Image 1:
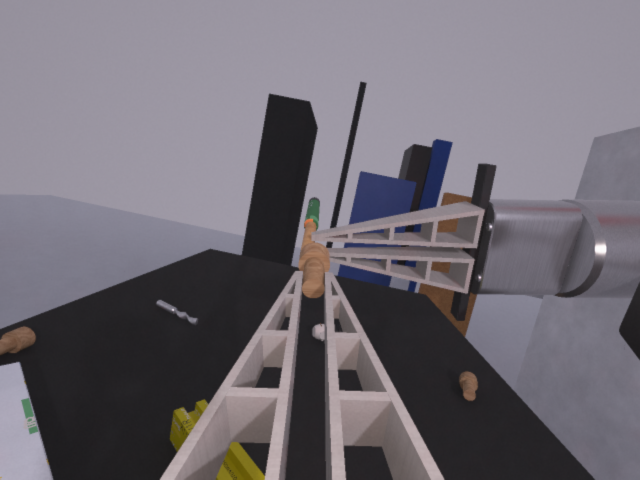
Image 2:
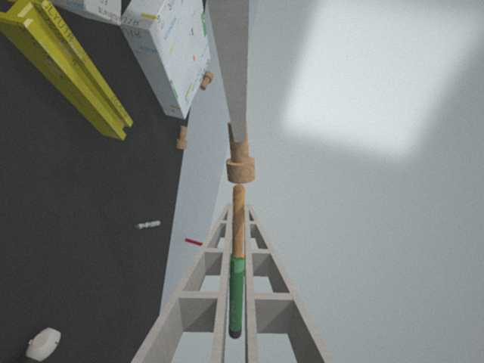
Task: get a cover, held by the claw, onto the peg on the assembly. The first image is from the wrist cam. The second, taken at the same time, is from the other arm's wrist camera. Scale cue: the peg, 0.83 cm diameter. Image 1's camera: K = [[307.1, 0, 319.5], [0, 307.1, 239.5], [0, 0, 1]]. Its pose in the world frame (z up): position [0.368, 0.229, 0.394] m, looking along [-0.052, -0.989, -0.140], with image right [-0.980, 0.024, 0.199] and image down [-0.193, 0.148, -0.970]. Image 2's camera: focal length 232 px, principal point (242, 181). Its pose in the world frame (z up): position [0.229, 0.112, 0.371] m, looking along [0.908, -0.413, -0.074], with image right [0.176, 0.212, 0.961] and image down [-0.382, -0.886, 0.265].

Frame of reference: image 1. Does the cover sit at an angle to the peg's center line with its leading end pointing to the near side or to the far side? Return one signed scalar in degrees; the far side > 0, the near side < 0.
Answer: -6
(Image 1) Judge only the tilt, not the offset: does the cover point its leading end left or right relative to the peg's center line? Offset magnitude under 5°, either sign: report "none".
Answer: none
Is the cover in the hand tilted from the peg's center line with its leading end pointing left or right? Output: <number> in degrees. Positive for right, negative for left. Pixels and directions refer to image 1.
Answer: -1
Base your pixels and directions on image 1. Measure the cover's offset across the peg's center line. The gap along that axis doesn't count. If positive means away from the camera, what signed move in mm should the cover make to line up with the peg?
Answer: +1.7 mm
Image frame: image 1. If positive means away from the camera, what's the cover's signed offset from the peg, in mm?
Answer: -1.7 mm
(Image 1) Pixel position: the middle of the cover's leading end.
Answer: (314, 255)
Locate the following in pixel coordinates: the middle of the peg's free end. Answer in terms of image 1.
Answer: (307, 253)
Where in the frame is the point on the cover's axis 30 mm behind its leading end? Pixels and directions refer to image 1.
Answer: (313, 284)
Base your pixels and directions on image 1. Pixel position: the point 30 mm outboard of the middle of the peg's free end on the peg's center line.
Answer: (303, 274)
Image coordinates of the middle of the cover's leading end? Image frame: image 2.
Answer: (241, 178)
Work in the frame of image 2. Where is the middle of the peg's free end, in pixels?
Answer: (239, 185)
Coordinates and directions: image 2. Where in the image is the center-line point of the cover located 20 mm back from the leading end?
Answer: (239, 146)
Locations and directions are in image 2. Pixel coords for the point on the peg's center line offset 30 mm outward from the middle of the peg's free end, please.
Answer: (240, 139)
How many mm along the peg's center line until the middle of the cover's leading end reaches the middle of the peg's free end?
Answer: 6.8 mm
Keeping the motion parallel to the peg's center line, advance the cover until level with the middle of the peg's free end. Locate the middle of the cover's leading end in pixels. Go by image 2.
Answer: (241, 188)
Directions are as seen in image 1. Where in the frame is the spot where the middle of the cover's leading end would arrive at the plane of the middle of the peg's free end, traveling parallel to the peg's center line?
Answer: (314, 251)
